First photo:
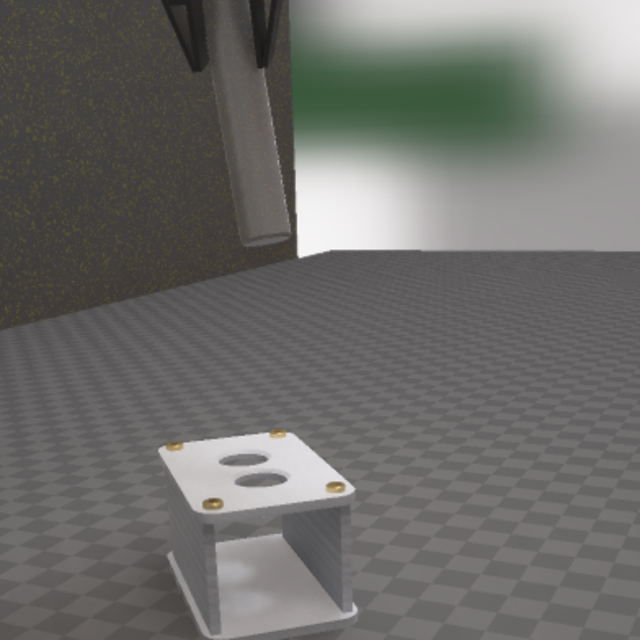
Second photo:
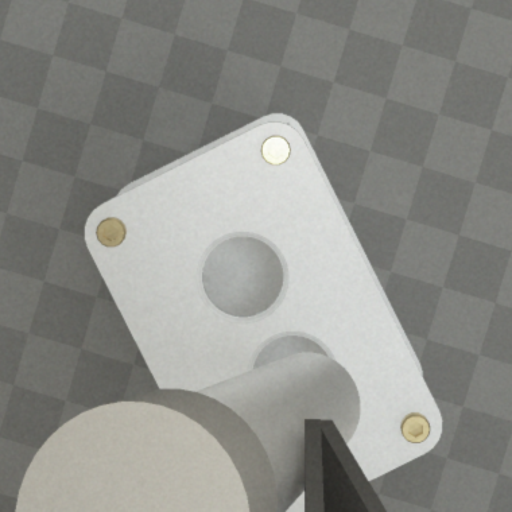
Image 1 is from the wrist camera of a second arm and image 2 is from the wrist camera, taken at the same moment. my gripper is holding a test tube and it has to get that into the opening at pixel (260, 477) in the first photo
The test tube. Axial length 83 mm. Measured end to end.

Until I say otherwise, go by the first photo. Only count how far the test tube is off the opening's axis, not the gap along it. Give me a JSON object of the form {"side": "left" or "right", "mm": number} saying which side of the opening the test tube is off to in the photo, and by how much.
{"side": "right", "mm": 5.1}
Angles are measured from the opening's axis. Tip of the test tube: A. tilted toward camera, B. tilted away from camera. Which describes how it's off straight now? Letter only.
A
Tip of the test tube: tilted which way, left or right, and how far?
7° to the right
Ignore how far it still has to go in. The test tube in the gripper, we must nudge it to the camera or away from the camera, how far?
To the camera, 12.4 mm.
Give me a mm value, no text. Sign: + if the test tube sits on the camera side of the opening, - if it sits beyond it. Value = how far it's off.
-12.4
